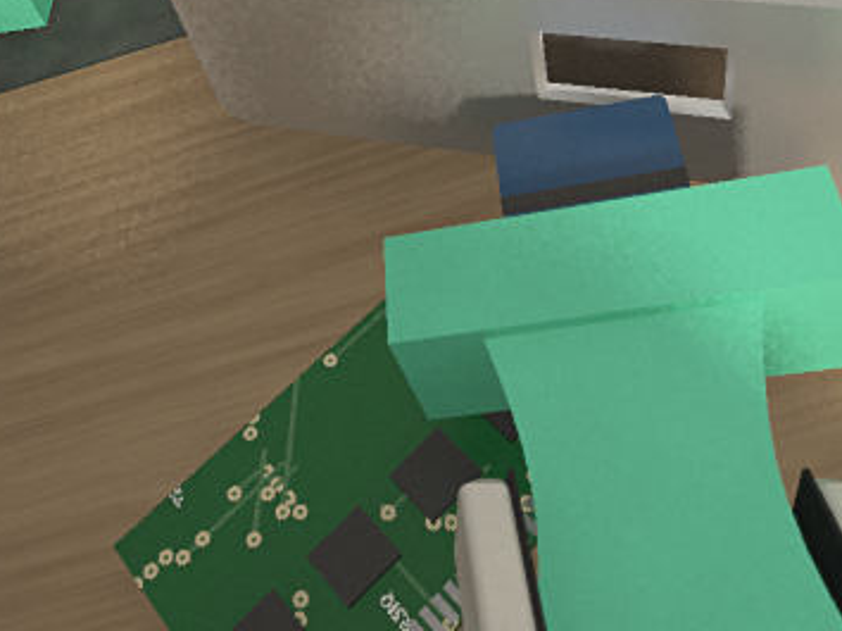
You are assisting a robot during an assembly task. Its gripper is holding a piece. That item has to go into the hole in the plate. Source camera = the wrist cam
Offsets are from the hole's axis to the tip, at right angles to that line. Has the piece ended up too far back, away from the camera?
Yes

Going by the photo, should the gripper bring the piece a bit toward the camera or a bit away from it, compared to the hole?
A bit toward the camera, 7.7 mm.

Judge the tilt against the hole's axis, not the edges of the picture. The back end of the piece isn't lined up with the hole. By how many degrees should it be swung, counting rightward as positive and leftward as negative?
-18°

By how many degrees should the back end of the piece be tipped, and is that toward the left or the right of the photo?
18°, toward the left.

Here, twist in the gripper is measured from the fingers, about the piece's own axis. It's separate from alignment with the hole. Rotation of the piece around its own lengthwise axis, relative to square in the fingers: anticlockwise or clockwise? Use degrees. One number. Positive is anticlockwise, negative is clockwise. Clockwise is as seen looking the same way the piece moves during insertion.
17

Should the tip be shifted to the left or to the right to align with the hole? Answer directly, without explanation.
Right

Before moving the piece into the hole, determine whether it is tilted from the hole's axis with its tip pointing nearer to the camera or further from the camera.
Further

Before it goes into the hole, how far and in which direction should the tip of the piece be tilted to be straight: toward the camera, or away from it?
4° toward the camera

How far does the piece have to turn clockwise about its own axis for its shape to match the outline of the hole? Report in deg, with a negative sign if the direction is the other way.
4

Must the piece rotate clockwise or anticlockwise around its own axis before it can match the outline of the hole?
Clockwise
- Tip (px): [581, 133]
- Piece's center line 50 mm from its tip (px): [664, 541]
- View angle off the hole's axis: 51°
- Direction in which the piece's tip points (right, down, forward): [0.00, -0.73, 0.68]
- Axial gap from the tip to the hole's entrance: 4.7 mm
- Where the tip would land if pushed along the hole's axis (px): [587, 105]
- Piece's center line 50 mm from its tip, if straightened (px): [494, 529]
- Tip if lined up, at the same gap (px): [624, 105]
